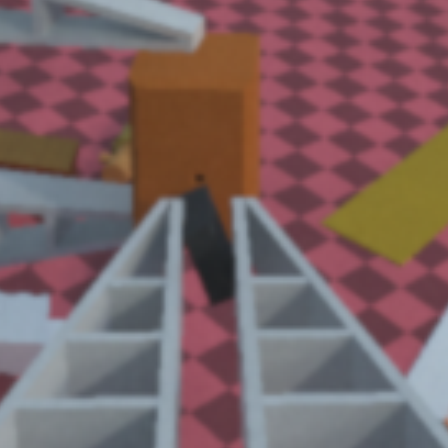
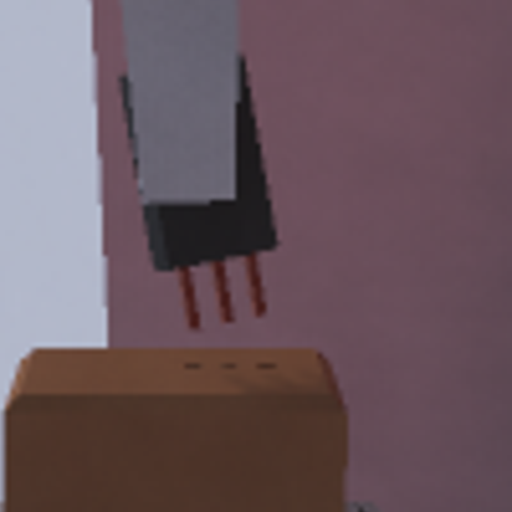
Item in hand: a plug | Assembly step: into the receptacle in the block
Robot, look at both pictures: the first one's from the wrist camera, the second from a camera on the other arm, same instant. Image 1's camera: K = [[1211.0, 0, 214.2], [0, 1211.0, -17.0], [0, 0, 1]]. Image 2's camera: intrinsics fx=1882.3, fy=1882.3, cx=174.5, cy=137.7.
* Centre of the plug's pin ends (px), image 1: [205, 209]
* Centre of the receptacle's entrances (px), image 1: [199, 199]
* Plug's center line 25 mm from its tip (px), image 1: [210, 264]
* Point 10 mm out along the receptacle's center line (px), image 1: [193, 229]
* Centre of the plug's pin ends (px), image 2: [227, 322]
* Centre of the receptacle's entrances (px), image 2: [230, 366]
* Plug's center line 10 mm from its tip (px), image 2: [209, 221]
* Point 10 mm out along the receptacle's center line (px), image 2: [230, 264]
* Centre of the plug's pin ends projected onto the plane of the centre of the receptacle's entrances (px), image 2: [227, 363]
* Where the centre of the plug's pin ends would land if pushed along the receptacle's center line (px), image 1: [207, 197]
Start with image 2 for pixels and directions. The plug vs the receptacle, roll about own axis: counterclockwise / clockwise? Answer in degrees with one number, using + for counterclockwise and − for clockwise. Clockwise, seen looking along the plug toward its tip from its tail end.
21
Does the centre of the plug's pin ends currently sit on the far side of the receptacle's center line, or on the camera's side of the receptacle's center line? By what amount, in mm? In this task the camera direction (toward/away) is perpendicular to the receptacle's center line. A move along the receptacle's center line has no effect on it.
Far side, 1.4 mm
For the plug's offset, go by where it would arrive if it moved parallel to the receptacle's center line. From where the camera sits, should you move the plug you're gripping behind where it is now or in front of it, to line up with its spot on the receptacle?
In front
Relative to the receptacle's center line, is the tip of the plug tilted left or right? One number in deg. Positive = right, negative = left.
10
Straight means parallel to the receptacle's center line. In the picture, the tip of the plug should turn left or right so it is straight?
left
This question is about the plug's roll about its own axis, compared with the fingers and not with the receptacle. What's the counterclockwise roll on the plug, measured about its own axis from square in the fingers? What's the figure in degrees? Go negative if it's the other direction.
21
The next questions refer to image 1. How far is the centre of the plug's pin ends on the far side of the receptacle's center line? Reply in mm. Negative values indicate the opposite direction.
-0.5
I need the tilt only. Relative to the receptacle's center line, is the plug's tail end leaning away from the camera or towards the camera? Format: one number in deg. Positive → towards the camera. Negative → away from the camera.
12
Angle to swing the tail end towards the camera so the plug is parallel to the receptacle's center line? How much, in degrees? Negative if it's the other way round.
-12
